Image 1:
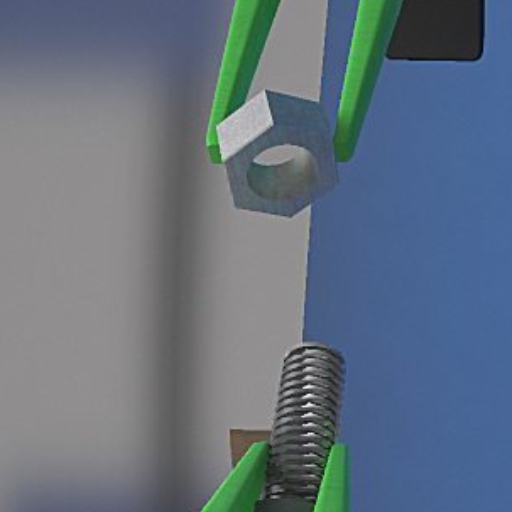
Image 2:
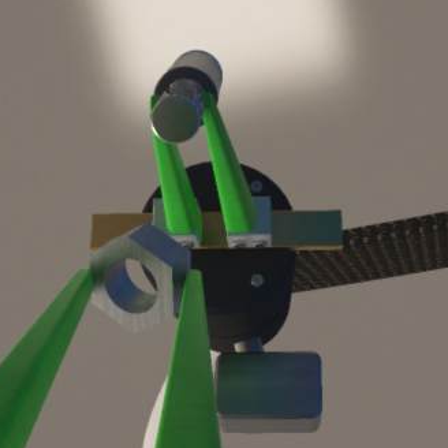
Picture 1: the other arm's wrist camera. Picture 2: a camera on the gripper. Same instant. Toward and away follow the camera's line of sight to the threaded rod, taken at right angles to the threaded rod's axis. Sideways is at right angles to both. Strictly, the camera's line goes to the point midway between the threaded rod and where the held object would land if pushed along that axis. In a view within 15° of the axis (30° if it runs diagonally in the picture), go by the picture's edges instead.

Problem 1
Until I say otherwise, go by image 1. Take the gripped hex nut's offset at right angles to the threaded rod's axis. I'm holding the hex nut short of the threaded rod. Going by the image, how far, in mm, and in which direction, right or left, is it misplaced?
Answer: 12.0 mm, left
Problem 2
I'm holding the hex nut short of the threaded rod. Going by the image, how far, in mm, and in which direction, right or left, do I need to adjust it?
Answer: 12.0 mm, right
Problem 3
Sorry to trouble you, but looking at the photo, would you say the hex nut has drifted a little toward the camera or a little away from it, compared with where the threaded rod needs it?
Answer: toward
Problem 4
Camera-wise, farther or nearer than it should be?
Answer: Nearer
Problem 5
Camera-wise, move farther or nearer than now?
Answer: Farther
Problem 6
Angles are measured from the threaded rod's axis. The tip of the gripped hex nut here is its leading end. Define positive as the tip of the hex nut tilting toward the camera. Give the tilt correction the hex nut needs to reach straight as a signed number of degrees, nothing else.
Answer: -4
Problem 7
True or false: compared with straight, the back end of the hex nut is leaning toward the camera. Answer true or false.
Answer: false
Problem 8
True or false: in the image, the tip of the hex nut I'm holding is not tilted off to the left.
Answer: True
